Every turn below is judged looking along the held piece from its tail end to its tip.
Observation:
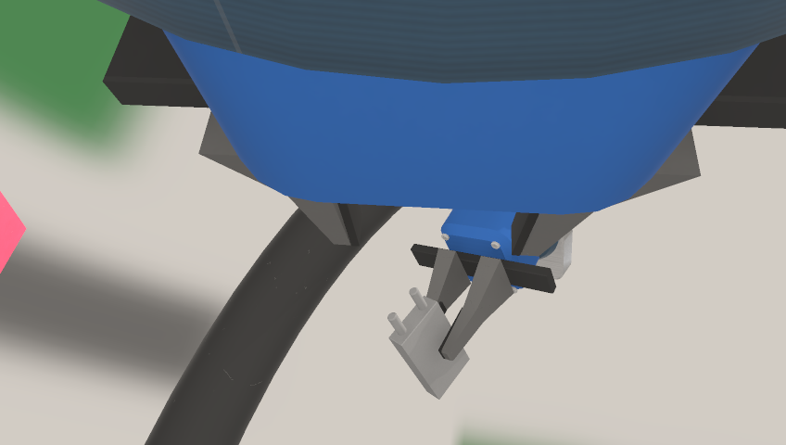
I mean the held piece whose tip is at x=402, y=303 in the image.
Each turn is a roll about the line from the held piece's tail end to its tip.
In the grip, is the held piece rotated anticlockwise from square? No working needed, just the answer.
yes
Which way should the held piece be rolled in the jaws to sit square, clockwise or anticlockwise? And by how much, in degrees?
clockwise, 10 deg
